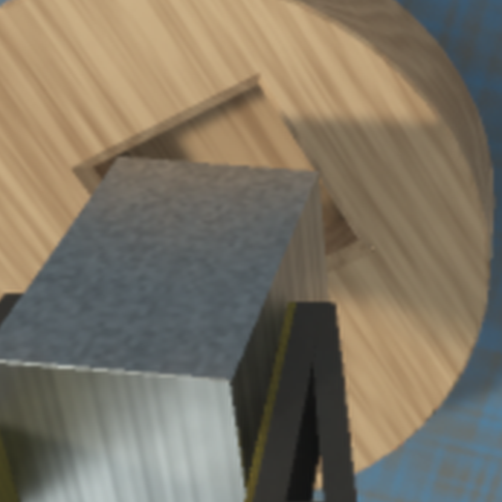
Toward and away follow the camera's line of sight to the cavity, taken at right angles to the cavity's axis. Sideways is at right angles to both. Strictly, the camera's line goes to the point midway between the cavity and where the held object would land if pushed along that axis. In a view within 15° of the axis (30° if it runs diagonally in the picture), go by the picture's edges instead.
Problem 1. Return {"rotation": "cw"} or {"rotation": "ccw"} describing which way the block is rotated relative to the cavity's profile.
{"rotation": "cw"}
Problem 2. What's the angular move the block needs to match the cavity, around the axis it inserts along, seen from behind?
29 degrees counterclockwise
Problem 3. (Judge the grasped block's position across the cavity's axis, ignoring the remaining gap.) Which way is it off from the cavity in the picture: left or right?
Right
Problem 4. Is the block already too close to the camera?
Yes
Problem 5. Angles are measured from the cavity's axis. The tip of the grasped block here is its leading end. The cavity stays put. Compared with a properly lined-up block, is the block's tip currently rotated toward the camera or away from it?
The tip is rotated 10° toward the camera.
